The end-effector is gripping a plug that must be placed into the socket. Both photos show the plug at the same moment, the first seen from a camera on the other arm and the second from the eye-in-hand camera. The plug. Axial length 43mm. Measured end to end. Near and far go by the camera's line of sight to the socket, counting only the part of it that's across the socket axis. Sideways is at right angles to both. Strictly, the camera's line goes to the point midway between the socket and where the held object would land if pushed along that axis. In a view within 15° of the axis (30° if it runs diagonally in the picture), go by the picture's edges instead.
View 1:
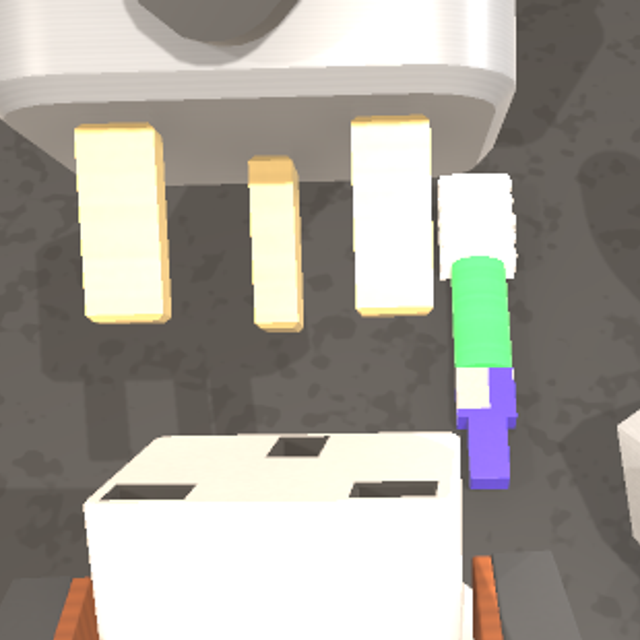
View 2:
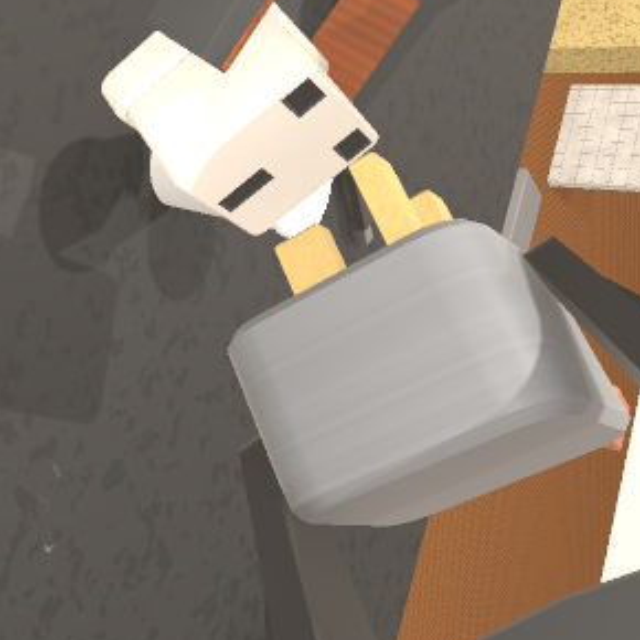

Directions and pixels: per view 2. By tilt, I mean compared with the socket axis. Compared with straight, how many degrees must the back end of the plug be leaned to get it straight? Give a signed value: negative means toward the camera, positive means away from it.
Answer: -1.8°

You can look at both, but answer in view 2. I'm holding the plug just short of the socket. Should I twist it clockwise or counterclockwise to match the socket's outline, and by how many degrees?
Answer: Clockwise, 4.6 degrees.

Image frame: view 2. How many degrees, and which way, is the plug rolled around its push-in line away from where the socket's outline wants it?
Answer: 4.6° counterclockwise.

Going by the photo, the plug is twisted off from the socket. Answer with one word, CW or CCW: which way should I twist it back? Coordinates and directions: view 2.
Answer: CW

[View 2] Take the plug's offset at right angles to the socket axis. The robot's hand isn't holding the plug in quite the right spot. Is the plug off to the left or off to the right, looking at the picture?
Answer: It's off to the right.

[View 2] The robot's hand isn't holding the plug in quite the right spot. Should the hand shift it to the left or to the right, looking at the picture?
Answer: It should shift it to the left.

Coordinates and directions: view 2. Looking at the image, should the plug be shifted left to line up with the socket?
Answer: Yes

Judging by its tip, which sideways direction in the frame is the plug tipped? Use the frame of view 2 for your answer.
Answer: Right

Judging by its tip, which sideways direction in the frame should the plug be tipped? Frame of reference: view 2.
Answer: Left

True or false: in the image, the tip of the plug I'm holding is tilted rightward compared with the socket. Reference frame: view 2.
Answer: True
